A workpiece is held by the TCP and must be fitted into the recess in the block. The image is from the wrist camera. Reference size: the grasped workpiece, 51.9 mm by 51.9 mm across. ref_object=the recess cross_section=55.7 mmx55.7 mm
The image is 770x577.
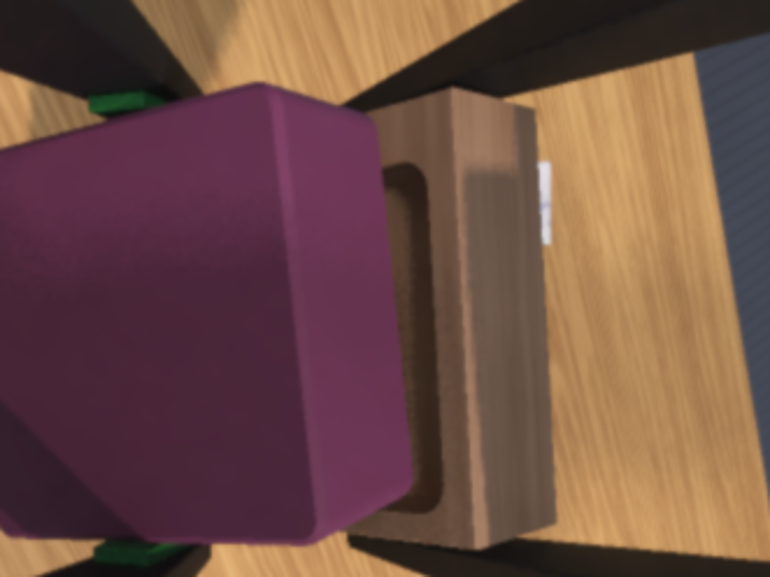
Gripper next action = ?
Swing the workpiece's rear end 3° toward the top of the picture and 16° further from the camera, pivoting on its leading end. Shift the workpiece 4.0 mm toward the bottom of the picture and 11.7 mm further from the camera. Then guide it straight in.
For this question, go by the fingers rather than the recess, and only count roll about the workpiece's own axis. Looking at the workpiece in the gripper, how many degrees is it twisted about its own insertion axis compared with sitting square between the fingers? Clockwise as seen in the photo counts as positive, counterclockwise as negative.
-5°
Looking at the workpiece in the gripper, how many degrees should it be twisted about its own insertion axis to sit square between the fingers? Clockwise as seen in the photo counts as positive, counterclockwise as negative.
5°
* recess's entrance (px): (306, 345)
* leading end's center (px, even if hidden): (234, 323)
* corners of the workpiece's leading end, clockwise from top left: (84, 181), (372, 116), (410, 490), (121, 492)
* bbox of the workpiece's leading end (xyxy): [84, 116, 410, 492]
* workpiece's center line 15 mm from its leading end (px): (174, 329)
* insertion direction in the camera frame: [0.72, -0.06, 0.69]
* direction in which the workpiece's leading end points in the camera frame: [0.50, -0.10, 0.86]
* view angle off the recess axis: 44°
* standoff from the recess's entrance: 27.1 mm
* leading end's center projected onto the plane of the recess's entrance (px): (356, 320)
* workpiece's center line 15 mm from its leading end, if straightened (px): (152, 325)
